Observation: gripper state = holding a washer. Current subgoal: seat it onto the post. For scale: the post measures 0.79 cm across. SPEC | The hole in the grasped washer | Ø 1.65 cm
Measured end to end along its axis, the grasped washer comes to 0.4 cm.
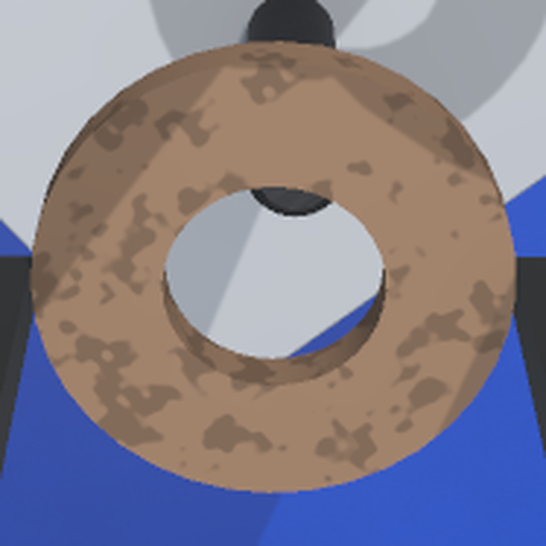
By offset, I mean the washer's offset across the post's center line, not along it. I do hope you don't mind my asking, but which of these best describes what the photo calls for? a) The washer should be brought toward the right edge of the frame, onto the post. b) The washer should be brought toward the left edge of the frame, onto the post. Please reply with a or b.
a

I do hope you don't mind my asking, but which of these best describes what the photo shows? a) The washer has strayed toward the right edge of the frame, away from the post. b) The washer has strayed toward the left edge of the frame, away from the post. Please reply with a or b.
b

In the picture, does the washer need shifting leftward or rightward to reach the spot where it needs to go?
It needs shifting rightward.

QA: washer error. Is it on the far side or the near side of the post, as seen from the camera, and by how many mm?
Far side, 4 mm

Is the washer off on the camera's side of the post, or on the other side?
the other side

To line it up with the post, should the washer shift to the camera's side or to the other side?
the camera's side
